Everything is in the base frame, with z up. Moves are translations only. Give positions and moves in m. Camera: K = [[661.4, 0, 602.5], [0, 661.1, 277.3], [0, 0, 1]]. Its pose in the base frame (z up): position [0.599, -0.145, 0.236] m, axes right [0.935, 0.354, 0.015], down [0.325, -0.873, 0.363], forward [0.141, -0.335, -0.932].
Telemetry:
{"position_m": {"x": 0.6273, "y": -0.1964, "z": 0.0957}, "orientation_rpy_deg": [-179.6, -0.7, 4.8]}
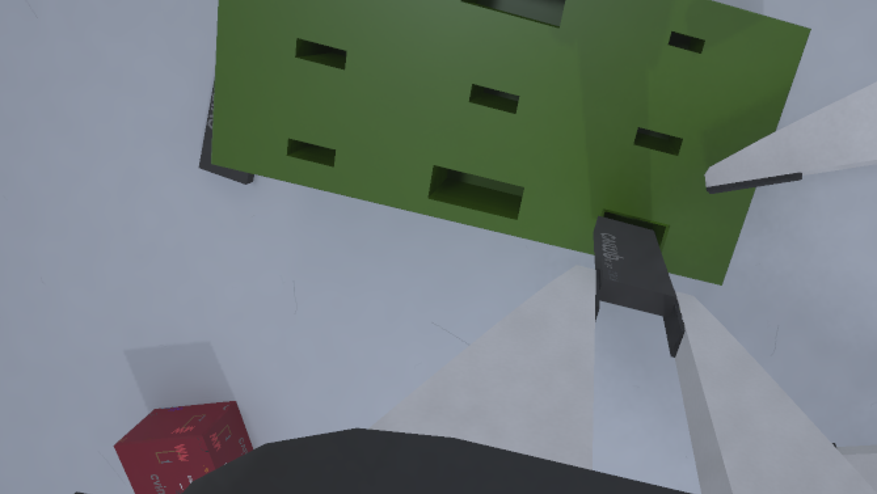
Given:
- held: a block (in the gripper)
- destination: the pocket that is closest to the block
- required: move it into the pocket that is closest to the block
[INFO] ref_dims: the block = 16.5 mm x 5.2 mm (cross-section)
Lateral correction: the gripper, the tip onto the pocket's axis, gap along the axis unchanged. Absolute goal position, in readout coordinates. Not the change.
{"x": 0.6302, "y": -0.1961, "z": 0.0957}
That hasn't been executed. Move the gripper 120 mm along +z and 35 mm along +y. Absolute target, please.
{"x": 0.6273, "y": -0.1614, "z": 0.2157}
